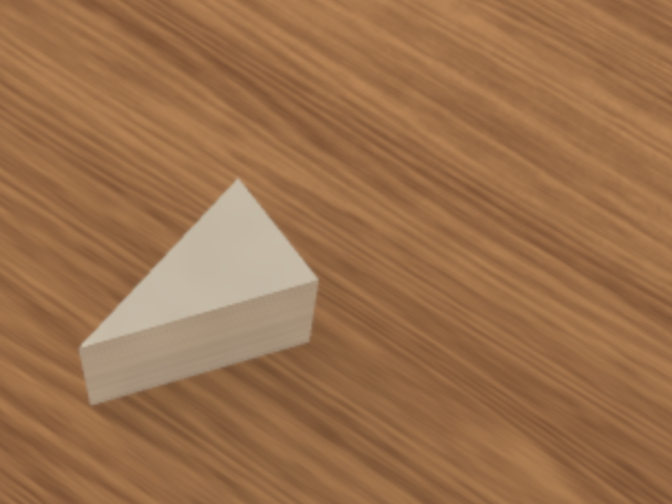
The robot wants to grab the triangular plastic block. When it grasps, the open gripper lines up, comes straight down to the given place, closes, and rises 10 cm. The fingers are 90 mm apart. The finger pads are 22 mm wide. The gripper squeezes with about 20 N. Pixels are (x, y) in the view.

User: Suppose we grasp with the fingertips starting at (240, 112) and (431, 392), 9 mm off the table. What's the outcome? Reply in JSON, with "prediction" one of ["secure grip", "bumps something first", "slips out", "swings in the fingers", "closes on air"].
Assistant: {"prediction": "closes on air"}
